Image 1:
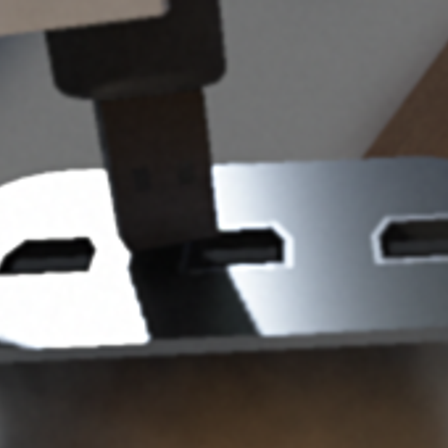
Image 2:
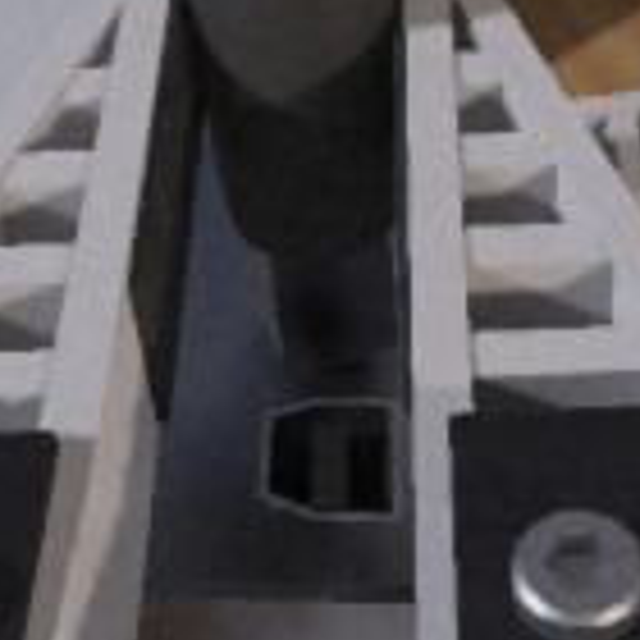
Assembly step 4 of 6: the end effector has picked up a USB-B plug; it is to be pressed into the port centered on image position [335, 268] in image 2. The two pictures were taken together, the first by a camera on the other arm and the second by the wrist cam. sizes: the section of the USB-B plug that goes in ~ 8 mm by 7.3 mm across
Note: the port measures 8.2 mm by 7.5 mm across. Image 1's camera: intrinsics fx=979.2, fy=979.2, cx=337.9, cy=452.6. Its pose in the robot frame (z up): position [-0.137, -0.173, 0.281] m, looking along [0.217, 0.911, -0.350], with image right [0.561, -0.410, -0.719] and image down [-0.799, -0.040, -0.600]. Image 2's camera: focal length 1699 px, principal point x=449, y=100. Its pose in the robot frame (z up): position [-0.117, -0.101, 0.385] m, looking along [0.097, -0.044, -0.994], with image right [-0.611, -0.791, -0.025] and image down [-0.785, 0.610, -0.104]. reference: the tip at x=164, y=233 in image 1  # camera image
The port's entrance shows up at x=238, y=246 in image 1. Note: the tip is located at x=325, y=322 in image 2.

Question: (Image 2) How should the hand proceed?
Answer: Tilt the USB-B plug's tail end 7° to the right, pivoting on its tip. Roll it 19° clockwise, as seen from its tail end. Move the USB-B plug 6.2 mm away from the viewer. Then guide it straight in.
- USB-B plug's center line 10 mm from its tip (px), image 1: x=146, y=111
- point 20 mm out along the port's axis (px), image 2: x=353, y=39
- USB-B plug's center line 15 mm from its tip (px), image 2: x=307, y=153
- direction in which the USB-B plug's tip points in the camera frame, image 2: [0.02, 0.76, 0.65]
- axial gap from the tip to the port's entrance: 1.3 mm
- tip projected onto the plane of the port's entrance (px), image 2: x=324, y=335
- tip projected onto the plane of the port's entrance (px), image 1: x=166, y=247
